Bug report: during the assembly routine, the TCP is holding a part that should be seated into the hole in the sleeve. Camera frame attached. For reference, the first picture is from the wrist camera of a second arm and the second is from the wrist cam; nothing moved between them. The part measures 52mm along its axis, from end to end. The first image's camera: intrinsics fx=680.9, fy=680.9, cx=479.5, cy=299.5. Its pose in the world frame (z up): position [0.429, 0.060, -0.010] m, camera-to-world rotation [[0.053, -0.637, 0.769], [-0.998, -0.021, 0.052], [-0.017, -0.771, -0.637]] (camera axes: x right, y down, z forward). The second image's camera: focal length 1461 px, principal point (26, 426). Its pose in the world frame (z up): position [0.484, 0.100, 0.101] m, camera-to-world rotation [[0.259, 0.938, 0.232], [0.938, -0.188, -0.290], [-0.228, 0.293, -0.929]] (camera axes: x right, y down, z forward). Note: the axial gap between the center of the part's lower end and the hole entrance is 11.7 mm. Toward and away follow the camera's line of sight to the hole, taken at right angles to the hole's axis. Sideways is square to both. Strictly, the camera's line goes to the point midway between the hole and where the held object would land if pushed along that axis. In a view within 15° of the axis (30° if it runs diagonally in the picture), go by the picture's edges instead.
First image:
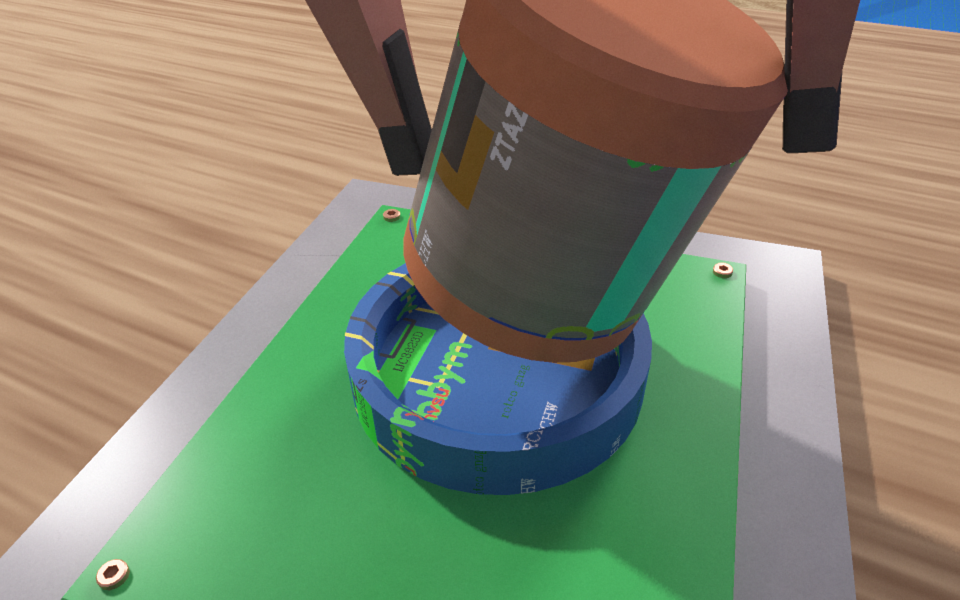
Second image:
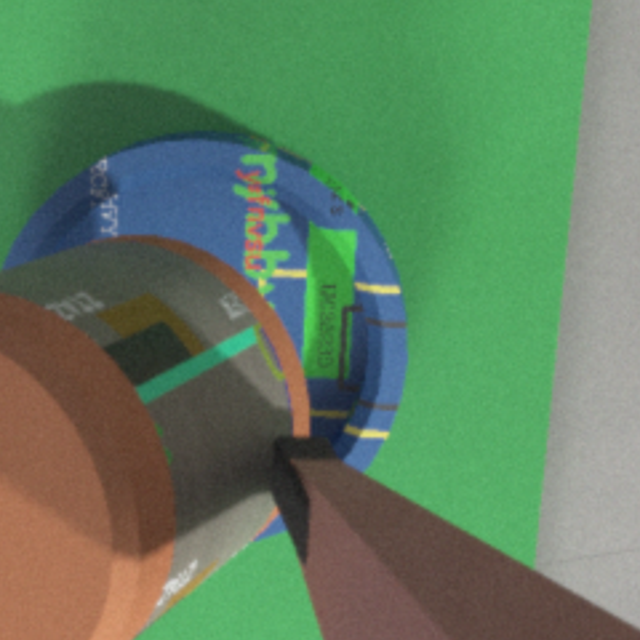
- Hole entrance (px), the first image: (497, 328)
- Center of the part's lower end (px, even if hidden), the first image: (521, 272)
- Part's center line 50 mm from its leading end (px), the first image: (635, 13)
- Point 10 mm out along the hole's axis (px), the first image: (497, 288)
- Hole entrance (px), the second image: (191, 352)
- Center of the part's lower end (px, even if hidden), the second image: (153, 399)
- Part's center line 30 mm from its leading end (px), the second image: (41, 461)
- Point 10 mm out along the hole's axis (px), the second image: (182, 370)
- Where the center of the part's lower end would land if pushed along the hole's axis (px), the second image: (165, 377)
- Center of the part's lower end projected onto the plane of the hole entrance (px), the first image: (519, 320)
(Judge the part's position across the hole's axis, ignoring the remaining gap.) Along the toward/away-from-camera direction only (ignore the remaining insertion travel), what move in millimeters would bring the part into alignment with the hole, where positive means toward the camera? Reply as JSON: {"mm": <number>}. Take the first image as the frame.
{"mm": 2.7}
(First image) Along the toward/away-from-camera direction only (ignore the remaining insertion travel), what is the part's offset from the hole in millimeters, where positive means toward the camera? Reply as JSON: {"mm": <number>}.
{"mm": -2.7}
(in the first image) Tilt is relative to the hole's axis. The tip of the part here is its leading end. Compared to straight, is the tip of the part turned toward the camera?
No
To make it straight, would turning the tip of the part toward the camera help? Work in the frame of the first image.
Yes
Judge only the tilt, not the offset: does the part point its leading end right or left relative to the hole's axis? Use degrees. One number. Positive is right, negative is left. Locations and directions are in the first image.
-17
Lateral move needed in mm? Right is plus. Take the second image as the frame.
1.6 mm
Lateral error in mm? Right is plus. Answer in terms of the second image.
-1.6 mm
